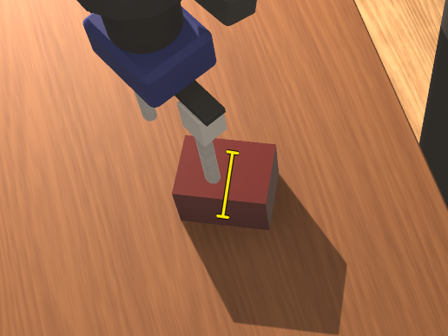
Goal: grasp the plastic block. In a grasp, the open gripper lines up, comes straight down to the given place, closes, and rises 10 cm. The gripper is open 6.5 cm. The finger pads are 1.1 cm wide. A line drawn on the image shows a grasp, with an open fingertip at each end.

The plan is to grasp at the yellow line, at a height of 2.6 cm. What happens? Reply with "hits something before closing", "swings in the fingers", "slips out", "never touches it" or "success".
success
